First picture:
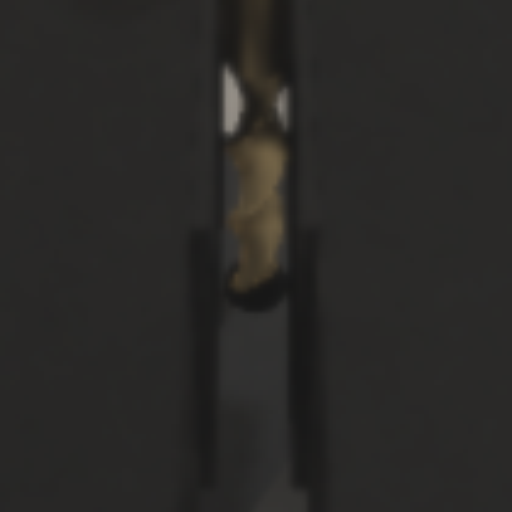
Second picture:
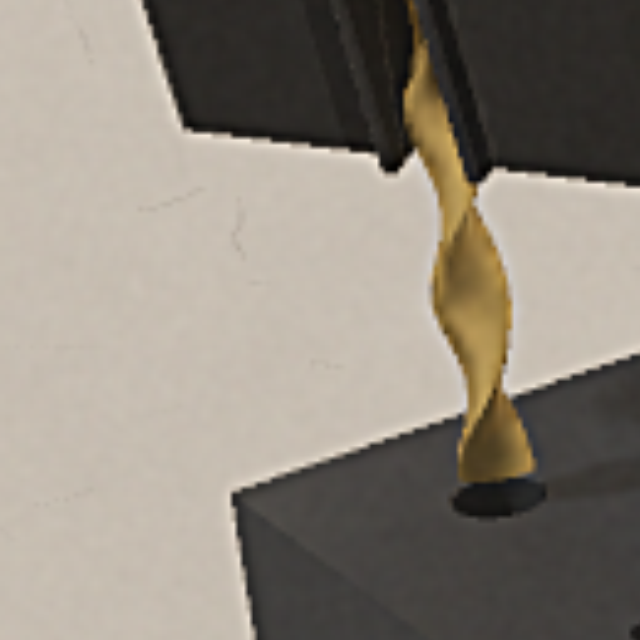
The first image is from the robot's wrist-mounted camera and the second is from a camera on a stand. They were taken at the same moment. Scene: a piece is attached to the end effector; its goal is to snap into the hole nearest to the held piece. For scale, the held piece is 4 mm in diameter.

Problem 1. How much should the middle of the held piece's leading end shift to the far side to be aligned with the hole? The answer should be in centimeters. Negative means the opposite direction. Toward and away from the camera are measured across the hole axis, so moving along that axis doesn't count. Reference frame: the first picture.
-0.01
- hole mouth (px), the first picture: [255, 283]
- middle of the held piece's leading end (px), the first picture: [254, 274]
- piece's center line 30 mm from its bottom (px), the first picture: [255, 38]
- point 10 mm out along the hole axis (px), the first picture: [255, 219]
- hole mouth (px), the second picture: [498, 495]
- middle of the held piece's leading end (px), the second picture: [496, 472]
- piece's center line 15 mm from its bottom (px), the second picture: [456, 202]
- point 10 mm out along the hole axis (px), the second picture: [473, 317]
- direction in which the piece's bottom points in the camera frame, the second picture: [0.05, 0.85, 0.53]
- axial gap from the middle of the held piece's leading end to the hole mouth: 0.14 cm
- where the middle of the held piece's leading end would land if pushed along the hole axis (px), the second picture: [499, 496]
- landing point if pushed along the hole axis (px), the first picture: [254, 282]
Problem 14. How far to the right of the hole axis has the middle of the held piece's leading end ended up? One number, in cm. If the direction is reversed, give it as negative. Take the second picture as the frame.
0.00
